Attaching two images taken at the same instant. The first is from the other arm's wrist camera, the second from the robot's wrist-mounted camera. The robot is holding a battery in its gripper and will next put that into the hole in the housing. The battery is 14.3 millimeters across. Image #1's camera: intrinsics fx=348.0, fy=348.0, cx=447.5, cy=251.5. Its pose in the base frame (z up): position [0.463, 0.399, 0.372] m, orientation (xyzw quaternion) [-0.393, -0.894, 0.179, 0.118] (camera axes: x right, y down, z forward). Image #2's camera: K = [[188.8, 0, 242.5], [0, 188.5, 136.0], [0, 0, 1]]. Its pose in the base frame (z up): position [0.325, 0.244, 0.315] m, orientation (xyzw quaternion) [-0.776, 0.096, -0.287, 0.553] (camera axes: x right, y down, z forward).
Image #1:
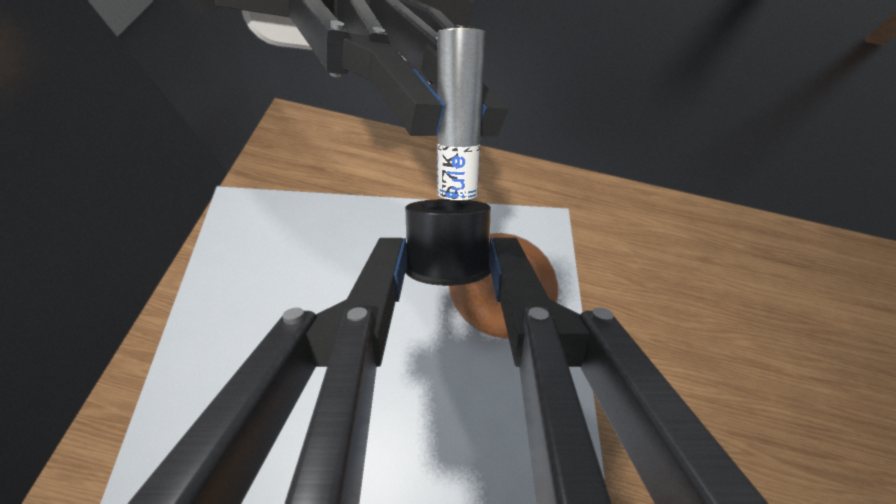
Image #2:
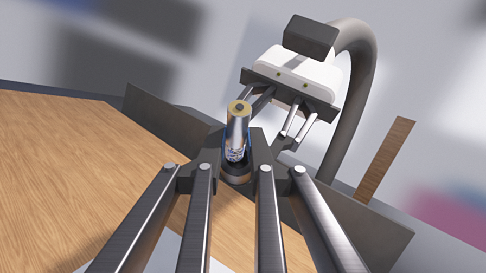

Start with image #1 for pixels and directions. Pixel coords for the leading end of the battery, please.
[457, 195]
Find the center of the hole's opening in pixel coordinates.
[447, 205]
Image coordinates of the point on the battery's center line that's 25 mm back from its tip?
[459, 120]
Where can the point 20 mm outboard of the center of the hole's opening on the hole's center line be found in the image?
[447, 147]
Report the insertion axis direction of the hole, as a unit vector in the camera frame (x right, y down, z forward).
[0.00, 0.95, 0.30]
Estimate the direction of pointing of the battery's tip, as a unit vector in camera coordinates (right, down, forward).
[-0.01, 0.90, 0.43]
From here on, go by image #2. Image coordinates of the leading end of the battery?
[234, 153]
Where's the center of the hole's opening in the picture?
[237, 157]
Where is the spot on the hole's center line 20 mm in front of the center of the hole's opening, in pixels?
[238, 146]
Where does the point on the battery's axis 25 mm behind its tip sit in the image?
[236, 134]
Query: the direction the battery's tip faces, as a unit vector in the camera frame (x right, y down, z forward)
[-0.10, 0.60, 0.79]
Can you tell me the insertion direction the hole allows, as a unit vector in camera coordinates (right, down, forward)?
[-0.05, 0.50, 0.86]
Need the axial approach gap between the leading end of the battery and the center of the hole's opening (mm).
3.7
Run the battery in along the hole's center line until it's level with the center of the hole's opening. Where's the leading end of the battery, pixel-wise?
[234, 155]
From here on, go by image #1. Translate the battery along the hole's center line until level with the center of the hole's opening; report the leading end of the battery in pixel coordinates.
[457, 205]
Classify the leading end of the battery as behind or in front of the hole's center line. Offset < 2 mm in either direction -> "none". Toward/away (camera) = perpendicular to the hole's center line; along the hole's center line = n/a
none
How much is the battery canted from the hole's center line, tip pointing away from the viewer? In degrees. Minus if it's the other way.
8
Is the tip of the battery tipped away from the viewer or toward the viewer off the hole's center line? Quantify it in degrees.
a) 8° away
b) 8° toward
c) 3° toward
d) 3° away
a
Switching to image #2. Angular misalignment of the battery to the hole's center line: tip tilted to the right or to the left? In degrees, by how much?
3° left
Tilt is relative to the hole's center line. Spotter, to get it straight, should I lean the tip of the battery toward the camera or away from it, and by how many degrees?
Away from the camera, 7°
